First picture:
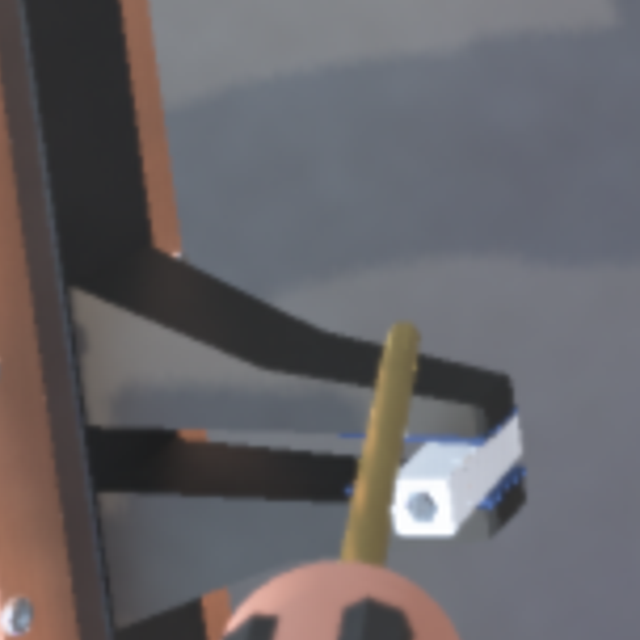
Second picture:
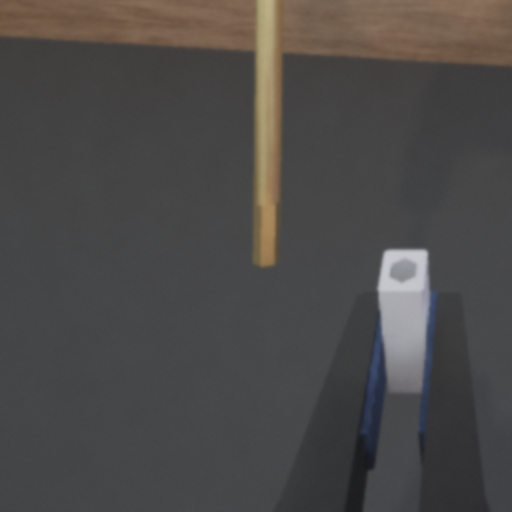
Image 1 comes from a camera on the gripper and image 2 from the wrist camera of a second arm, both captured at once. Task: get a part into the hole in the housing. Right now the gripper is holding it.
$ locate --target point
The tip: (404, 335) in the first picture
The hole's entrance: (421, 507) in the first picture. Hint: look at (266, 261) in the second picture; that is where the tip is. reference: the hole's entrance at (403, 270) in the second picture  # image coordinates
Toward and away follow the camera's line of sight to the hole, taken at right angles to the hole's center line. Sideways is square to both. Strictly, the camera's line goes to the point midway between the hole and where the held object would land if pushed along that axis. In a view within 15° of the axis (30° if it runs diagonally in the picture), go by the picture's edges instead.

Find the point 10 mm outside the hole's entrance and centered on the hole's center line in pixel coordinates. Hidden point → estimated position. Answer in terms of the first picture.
(387, 544)
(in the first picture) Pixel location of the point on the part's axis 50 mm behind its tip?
(370, 522)
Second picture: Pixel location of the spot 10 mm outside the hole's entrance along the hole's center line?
(400, 222)
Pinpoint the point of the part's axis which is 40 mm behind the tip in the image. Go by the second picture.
(269, 14)
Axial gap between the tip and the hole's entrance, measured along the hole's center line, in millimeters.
1 mm
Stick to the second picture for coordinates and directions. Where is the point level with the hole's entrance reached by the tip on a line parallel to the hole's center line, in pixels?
(267, 265)
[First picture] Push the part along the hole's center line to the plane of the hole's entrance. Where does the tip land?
(406, 333)
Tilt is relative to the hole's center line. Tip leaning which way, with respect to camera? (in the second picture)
Toward the camera.
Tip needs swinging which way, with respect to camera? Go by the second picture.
Away from the camera.
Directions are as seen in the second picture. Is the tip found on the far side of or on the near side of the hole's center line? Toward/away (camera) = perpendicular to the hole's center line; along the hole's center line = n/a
Far side
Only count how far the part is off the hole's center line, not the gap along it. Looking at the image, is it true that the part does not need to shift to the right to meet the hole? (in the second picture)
No
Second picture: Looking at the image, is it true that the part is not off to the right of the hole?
Yes
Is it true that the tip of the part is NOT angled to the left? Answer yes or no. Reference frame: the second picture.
no
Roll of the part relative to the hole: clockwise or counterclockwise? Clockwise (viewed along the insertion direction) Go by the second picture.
Clockwise
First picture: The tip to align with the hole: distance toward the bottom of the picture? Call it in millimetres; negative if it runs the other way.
16
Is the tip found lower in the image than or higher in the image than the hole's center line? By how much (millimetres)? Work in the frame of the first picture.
Higher, 16 mm
